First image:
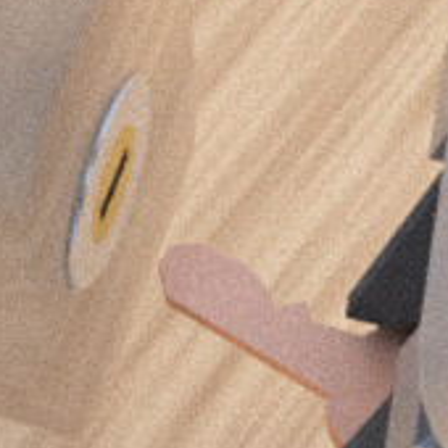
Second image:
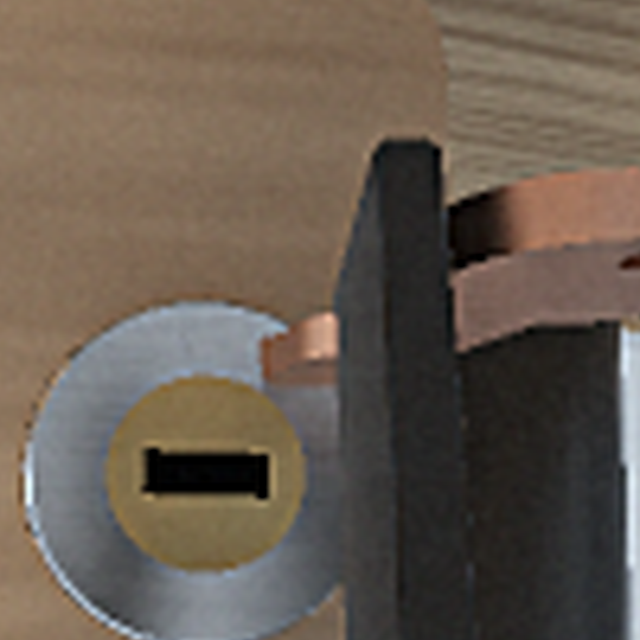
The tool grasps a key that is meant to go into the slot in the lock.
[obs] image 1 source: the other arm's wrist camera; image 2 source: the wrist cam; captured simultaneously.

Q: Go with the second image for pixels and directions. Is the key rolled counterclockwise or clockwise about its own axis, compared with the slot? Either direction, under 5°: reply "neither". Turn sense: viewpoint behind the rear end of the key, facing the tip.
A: neither
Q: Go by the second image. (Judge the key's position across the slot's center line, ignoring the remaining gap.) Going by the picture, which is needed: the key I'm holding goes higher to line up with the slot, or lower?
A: lower
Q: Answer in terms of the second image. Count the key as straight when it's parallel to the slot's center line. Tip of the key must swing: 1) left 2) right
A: 2
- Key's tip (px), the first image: (164,258)
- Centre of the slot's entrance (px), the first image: (113,184)
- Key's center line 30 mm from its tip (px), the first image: (383,389)
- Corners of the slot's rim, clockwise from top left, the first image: (126,144), (128,158), (101,224), (99,211)
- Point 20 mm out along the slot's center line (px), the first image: (278,232)
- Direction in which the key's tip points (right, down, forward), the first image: [-0.84, -0.51, 0.19]
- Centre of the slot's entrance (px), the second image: (206,473)
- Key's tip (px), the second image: (289,369)
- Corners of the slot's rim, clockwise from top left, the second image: (143,448), (269,453), (268,497), (142,493)
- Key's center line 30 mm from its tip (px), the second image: (549,269)
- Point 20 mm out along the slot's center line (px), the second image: (276,446)
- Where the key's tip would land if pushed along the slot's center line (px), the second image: (263,383)
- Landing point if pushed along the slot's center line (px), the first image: (105,240)
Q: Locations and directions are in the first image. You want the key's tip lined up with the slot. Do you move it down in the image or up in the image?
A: Up
